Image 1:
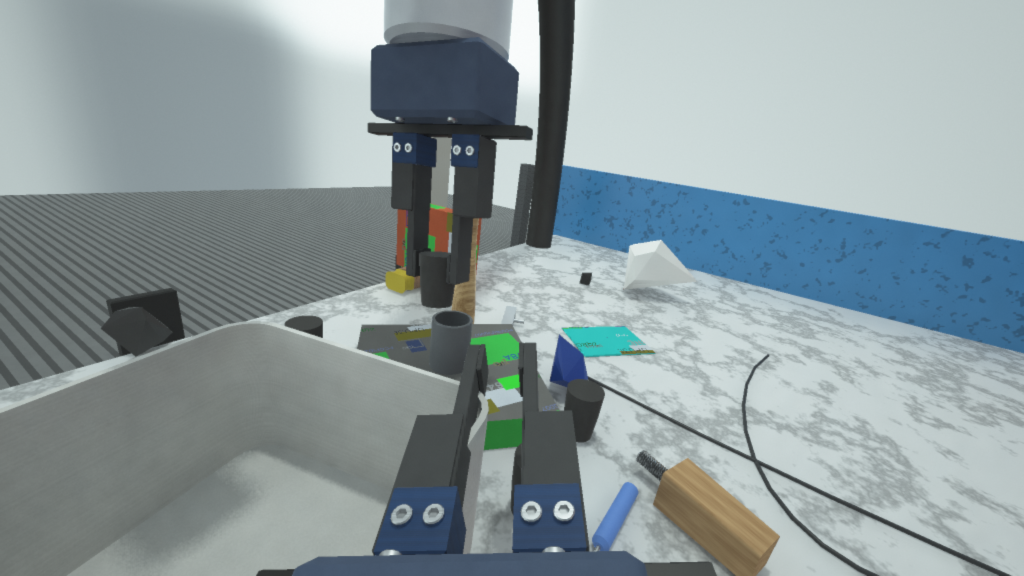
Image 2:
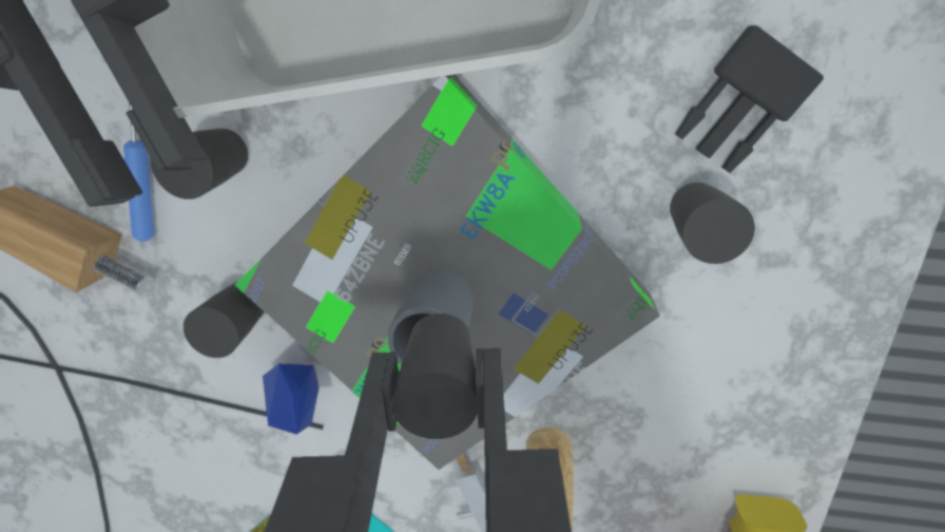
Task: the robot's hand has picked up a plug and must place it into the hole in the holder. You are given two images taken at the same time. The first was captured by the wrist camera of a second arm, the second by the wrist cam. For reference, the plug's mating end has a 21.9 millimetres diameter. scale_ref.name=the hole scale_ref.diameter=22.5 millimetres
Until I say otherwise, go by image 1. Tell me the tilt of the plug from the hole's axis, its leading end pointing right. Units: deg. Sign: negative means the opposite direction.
1

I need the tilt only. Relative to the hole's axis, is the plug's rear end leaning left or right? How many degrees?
Left, 1 deg

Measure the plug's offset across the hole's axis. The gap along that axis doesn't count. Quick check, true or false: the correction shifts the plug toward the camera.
False

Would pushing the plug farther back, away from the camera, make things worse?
No

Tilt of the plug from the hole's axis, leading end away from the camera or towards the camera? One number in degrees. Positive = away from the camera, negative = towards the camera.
-8

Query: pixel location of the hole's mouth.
[452, 318]

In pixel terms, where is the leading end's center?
[436, 304]

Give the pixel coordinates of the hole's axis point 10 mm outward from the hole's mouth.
[453, 304]

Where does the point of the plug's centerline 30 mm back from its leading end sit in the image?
[439, 257]

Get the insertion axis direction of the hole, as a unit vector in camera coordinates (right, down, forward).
[-0.14, 0.93, 0.34]

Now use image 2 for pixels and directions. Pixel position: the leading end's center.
[441, 338]

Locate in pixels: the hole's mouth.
[425, 342]

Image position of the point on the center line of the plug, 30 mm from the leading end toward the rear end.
[435, 402]

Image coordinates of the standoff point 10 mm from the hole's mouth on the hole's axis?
[419, 358]

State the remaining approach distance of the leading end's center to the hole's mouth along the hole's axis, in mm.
10.5 mm

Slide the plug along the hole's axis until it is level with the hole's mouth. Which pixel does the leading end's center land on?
[446, 323]

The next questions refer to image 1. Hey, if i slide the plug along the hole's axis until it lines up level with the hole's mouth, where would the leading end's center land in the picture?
[435, 319]

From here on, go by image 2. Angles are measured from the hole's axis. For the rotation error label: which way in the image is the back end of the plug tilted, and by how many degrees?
Right, 7°

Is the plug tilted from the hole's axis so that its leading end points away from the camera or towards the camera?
Towards

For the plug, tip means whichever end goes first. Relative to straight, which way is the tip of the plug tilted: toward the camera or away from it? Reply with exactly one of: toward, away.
toward
